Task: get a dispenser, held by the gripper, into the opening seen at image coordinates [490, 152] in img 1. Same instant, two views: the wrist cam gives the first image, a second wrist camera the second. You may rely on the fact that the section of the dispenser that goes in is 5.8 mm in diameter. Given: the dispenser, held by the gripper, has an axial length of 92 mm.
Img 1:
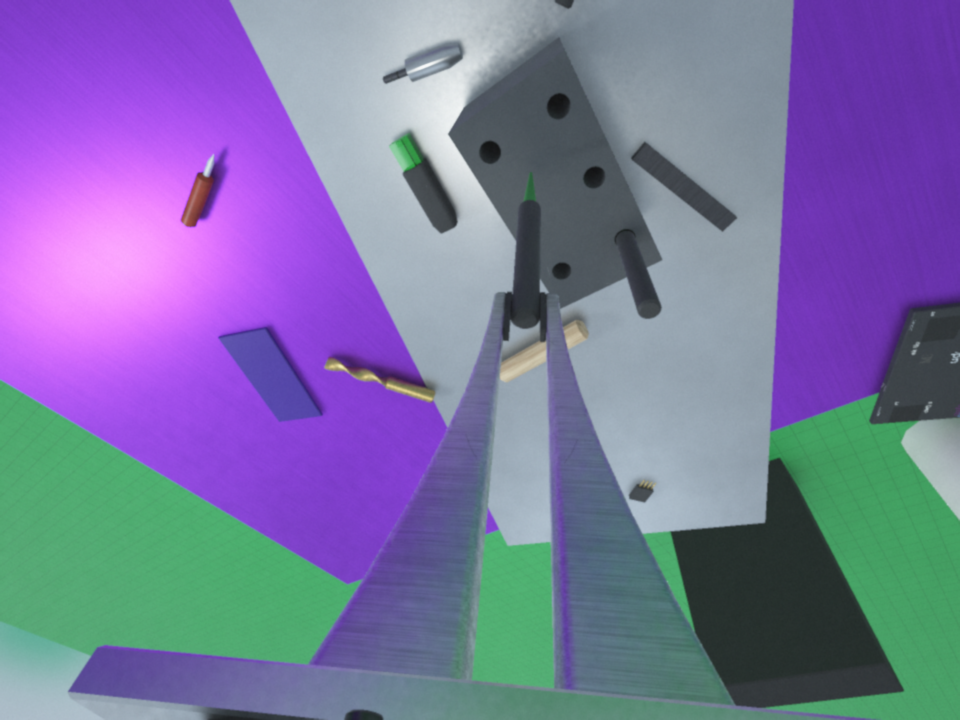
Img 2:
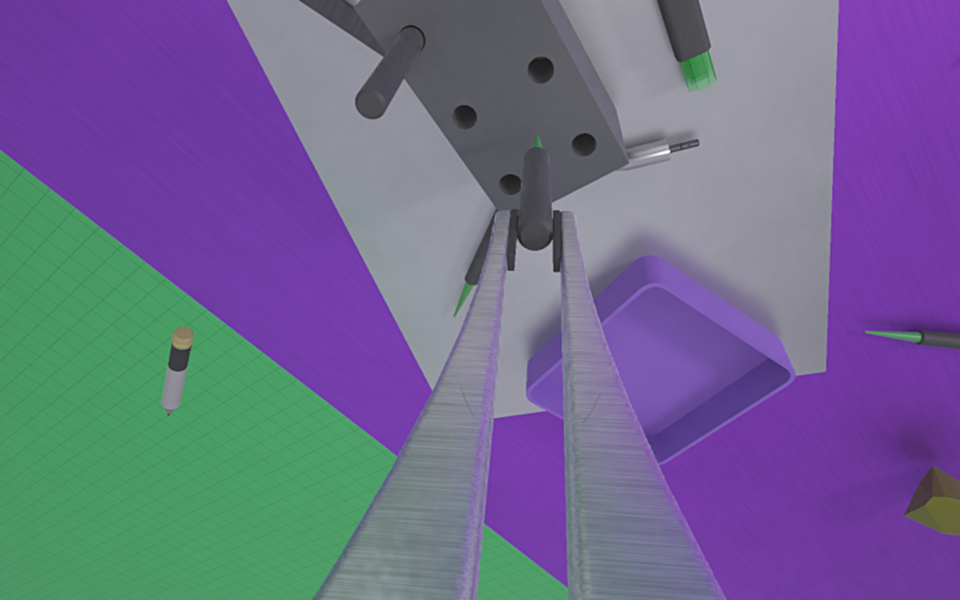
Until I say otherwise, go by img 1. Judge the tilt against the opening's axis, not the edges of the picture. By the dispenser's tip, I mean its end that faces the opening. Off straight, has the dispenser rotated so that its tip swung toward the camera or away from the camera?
Toward the camera
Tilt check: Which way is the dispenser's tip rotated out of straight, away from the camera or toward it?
The tip is rotated 9° toward the camera.
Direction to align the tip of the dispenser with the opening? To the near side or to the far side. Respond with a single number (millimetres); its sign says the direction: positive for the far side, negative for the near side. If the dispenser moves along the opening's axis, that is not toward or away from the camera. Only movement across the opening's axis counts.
-4
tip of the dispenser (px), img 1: (531, 173)
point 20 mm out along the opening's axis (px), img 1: (486, 166)
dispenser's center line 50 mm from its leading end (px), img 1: (528, 239)
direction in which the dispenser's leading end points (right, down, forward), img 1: [0.09, -0.74, 0.67]
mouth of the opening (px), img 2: (583, 145)
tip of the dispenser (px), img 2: (537, 136)
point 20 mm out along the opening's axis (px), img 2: (586, 168)
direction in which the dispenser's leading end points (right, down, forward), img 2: [0.09, -0.48, 0.87]
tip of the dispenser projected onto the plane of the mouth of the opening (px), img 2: (537, 128)
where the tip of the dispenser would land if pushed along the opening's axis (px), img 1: (531, 167)
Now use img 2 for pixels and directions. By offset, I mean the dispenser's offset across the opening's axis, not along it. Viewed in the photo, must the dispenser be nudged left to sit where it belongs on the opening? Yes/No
No
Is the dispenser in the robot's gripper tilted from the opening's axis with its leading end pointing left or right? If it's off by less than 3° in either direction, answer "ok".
ok
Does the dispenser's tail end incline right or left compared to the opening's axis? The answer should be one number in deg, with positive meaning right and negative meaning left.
1
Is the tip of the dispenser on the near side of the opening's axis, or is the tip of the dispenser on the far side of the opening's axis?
near side
